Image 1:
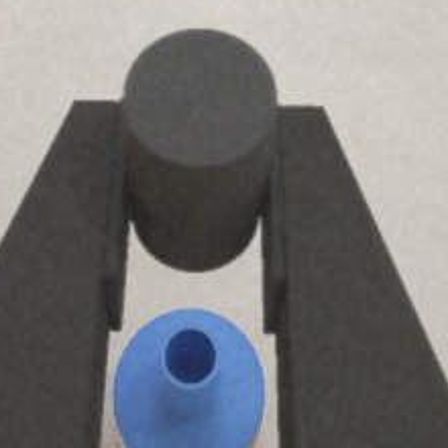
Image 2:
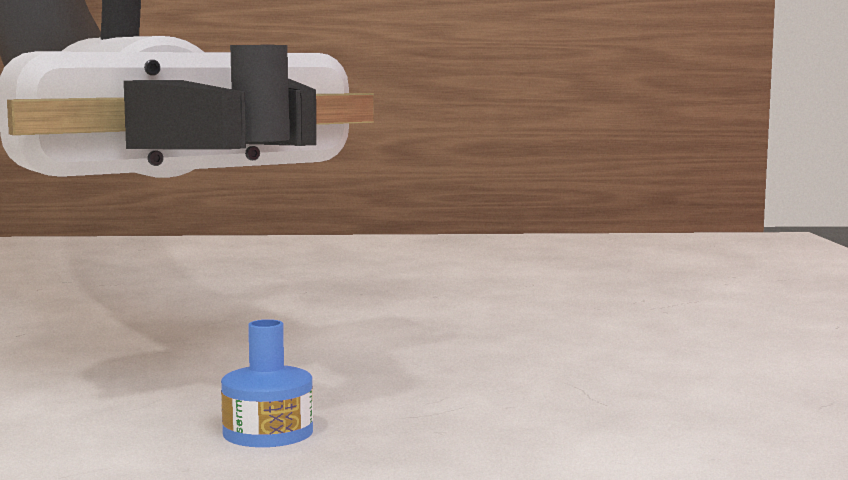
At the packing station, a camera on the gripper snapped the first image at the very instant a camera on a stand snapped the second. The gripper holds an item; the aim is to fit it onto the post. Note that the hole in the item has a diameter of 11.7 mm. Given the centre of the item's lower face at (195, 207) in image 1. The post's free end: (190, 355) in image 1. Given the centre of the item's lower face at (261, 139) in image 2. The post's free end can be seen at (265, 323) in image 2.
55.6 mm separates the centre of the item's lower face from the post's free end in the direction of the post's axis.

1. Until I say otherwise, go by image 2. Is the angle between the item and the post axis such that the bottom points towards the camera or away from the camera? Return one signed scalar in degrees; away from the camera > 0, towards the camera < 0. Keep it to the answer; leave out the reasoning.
0

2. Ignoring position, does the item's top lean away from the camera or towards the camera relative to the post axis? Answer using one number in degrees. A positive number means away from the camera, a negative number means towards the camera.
0

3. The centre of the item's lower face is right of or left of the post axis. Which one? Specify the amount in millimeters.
0.1 mm left

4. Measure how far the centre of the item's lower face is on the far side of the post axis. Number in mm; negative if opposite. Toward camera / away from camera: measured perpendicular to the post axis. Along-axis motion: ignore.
-0.1
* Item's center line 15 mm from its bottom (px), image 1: (198, 150)
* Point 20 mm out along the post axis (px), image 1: (191, 311)
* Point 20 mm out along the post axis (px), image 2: (264, 258)
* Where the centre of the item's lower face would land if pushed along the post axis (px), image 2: (265, 323)
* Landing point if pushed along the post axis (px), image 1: (190, 355)
